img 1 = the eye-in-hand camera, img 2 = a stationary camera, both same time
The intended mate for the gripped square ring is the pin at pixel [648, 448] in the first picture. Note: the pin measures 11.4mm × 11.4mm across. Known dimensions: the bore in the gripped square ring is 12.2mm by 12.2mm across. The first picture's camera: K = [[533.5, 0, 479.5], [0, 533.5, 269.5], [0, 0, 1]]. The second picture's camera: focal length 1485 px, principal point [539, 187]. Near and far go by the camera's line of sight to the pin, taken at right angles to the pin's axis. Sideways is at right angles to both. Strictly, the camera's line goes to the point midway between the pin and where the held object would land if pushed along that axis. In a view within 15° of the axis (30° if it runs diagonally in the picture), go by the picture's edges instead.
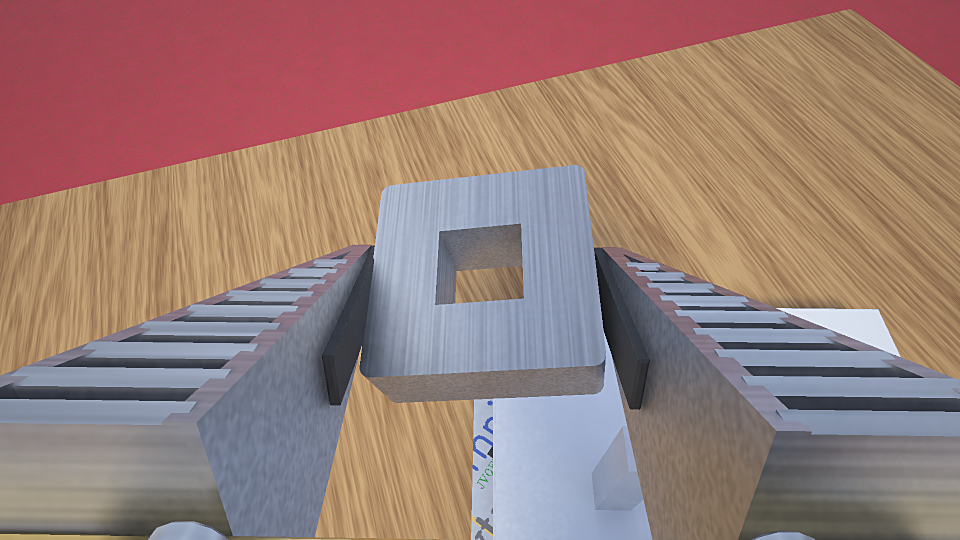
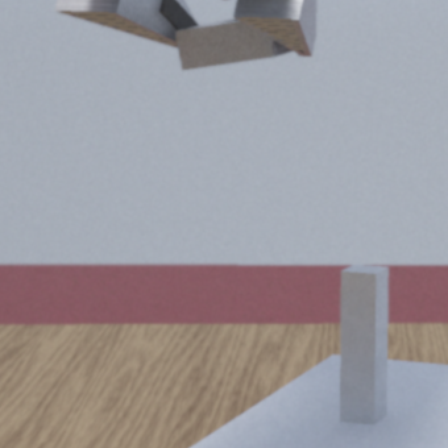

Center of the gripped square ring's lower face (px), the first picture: [492, 301]
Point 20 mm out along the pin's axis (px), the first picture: [671, 422]
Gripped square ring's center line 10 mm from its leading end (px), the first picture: [481, 270]
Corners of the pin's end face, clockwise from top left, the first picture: [622, 426], [666, 426], [675, 472], [628, 471]
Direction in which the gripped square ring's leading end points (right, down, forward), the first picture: [0.18, 0.50, 0.85]
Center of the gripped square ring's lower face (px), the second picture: [249, 57]
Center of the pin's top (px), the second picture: [365, 269]
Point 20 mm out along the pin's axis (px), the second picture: [365, 205]
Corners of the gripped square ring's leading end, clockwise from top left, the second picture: [180, 70], [225, 57], [315, 44], [276, 56]
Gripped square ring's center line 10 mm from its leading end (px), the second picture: [243, 25]
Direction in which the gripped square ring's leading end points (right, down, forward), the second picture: [0.16, 0.97, 0.18]
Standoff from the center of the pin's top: 63.7 mm
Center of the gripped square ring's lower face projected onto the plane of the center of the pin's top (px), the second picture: [249, 257]
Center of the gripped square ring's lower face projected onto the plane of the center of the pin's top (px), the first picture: [488, 429]
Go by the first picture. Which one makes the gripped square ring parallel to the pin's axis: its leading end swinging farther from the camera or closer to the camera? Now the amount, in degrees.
Closer, 9 deg
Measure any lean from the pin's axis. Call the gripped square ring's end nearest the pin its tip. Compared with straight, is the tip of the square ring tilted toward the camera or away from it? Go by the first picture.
The tip is tilted 9° away from the camera.
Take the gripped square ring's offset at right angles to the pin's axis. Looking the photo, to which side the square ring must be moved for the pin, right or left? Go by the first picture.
Right
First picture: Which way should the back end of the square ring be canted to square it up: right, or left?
It should be canted right.
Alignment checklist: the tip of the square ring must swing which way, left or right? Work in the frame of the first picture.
left
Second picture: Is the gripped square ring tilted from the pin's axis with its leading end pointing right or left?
Right
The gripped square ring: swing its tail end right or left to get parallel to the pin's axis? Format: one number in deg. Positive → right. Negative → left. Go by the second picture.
11
